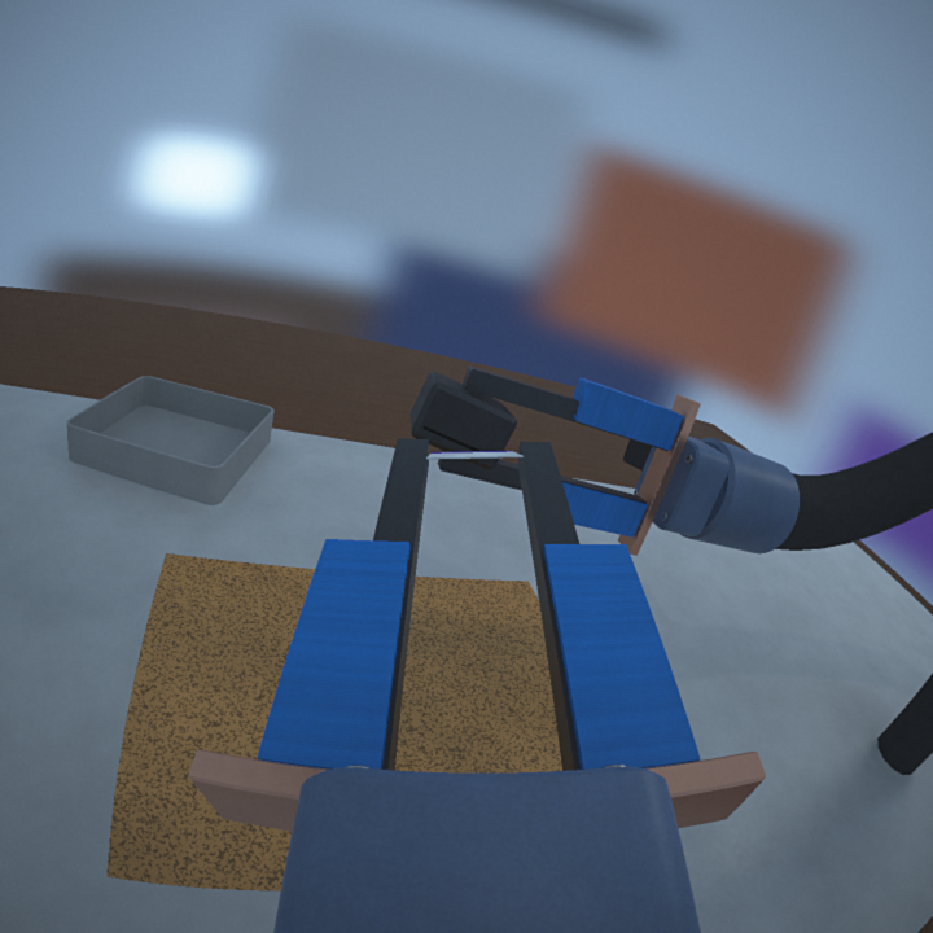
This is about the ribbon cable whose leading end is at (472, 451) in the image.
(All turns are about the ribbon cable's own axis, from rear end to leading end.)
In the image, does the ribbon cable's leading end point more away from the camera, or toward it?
Away
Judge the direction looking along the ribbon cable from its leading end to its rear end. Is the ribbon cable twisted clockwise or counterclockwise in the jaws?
Clockwise
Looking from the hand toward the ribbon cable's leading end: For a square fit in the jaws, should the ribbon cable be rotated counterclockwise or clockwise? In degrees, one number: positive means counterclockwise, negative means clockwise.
-2
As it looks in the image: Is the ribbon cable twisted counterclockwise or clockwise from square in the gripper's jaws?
Counterclockwise
